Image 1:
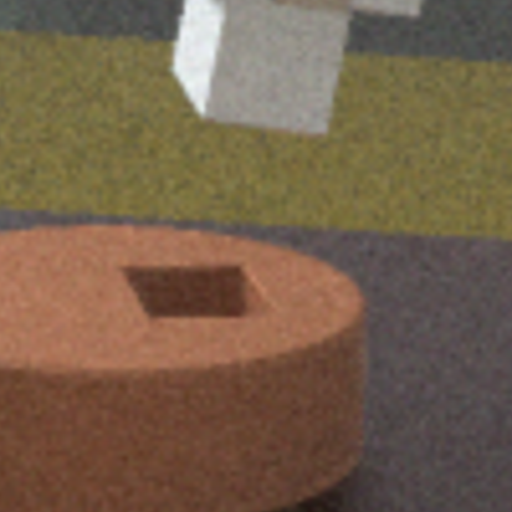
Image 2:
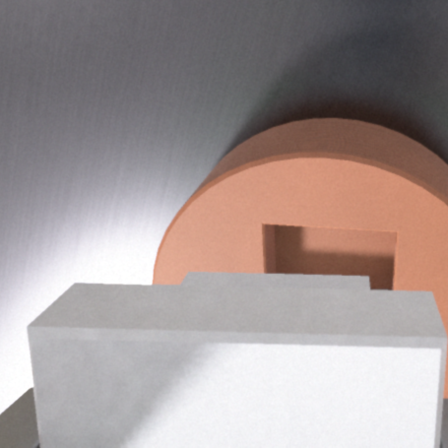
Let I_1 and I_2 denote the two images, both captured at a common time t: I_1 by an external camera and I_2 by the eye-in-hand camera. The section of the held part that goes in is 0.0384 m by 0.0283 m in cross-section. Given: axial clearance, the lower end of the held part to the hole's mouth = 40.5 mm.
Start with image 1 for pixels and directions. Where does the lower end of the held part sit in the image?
(246, 105)
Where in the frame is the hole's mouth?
(199, 290)
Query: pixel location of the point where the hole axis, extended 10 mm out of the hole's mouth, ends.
(200, 246)
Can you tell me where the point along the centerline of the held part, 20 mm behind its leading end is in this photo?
(263, 20)
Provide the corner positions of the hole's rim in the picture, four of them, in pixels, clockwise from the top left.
(122, 267), (243, 264), (280, 314), (151, 318)
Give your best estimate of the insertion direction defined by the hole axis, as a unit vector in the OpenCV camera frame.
[-0.03, 1.00, 0.05]
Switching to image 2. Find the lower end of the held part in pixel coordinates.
(279, 330)
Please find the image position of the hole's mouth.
(329, 271)
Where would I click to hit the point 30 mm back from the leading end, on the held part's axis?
(257, 429)
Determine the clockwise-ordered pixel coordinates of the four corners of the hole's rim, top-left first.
(263, 224), (397, 233), (392, 315), (267, 306)
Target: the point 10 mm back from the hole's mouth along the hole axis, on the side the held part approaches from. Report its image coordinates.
(325, 291)
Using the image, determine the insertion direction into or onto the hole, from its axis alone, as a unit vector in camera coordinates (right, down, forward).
[0.10, -0.36, 0.93]
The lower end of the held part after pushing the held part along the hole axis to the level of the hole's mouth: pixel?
(307, 237)
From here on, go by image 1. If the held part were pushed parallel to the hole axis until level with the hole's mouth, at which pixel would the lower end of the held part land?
(241, 280)
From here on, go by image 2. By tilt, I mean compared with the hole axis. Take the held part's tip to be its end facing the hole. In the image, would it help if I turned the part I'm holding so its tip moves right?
Yes
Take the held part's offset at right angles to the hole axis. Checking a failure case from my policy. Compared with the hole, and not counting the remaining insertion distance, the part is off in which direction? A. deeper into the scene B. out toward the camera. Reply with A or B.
B
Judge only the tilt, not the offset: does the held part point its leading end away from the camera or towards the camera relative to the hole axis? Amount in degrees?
Away, 10 degrees
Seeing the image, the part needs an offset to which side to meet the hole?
The right
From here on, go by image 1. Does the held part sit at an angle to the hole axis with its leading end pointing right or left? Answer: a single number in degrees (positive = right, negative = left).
-10
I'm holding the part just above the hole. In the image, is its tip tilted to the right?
No
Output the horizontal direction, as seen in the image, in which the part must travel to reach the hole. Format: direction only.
left
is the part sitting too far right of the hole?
yes
